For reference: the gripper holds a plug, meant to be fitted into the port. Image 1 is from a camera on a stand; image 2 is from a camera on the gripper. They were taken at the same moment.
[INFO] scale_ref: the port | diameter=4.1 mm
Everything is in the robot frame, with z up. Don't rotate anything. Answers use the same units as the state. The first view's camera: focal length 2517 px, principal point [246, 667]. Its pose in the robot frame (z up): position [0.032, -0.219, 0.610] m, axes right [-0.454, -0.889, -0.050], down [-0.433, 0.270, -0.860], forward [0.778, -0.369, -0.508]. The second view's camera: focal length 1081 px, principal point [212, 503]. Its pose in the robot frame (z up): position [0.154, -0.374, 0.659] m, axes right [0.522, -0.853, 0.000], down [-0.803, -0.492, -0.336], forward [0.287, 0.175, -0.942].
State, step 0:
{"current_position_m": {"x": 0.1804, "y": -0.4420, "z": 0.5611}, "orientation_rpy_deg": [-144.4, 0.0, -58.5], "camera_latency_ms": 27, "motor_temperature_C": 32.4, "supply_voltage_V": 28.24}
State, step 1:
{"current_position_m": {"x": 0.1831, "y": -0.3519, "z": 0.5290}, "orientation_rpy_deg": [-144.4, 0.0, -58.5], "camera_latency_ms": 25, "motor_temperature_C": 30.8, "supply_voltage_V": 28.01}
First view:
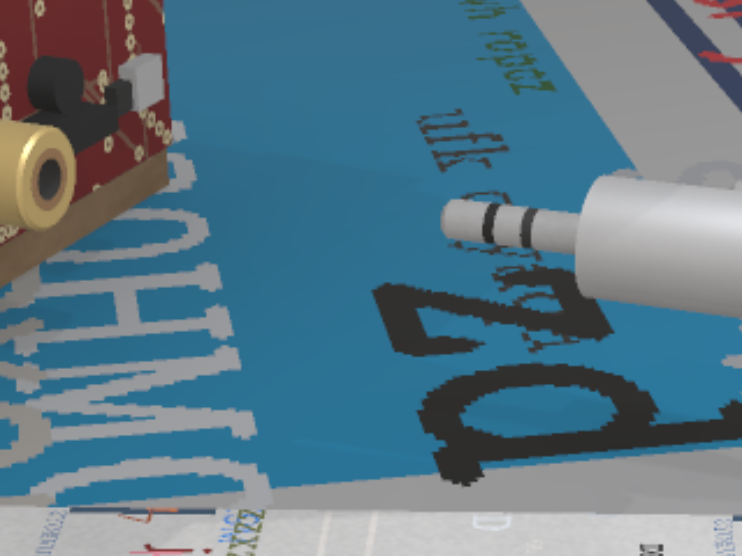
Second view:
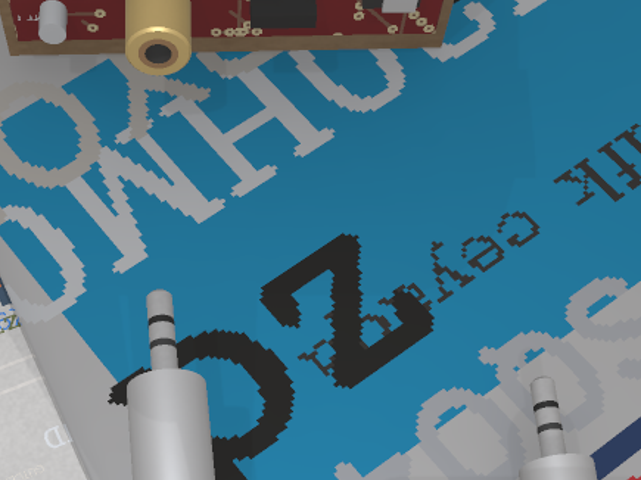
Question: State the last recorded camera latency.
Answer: 25 ms
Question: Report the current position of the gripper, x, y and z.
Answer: {"x": 0.1831, "y": -0.3519, "z": 0.5290}
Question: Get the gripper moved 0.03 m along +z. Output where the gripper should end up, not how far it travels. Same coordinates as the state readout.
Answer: {"x": 0.1831, "y": -0.3519, "z": 0.5590}
